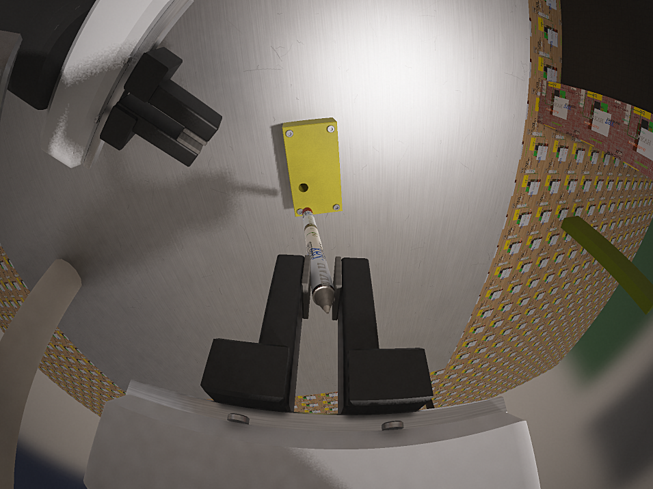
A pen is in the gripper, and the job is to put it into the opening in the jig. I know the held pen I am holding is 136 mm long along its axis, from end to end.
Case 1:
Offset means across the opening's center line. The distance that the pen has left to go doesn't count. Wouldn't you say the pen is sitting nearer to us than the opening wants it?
No
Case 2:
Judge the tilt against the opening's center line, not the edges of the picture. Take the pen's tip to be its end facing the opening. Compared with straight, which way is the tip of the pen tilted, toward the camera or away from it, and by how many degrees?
Away from the camera, 15°
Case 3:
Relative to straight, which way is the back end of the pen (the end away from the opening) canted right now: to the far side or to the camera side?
Camera side
